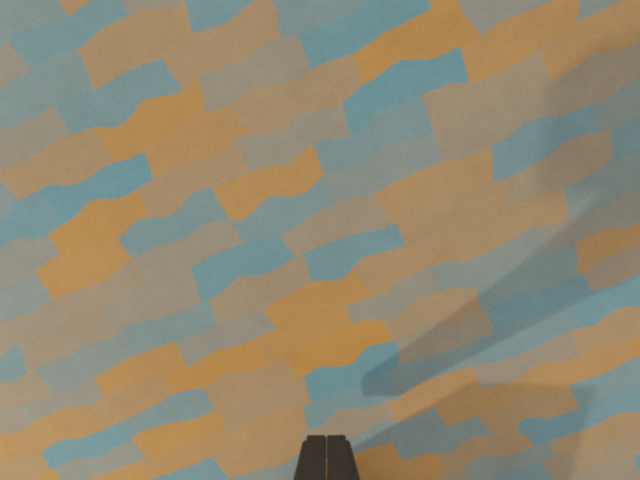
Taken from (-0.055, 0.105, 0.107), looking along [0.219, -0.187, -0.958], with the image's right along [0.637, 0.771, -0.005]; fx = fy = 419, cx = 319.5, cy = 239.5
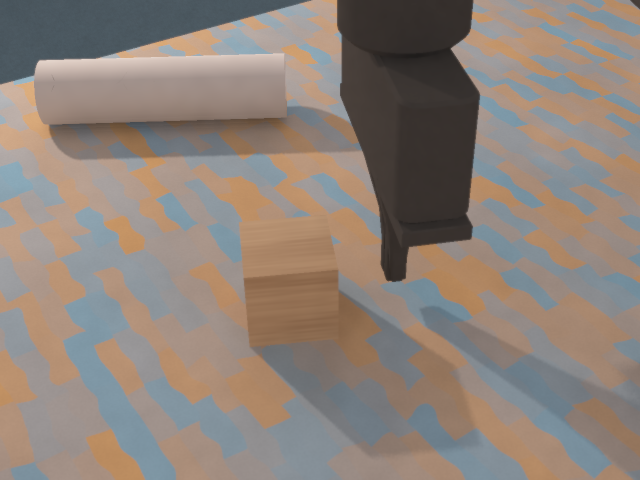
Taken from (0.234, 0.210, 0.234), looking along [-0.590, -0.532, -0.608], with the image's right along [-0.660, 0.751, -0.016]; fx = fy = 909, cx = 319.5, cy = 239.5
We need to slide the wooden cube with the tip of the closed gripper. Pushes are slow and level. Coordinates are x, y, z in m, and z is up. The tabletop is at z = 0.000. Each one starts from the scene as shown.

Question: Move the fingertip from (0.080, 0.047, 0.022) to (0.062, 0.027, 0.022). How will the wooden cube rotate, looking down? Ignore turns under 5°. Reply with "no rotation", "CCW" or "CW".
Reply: CW

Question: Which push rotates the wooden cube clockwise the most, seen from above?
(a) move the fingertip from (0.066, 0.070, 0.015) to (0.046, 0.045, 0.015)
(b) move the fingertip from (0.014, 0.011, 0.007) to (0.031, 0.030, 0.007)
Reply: (b)

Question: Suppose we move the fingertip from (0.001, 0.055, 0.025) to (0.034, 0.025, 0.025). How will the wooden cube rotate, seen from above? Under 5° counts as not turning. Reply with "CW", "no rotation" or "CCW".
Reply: CCW
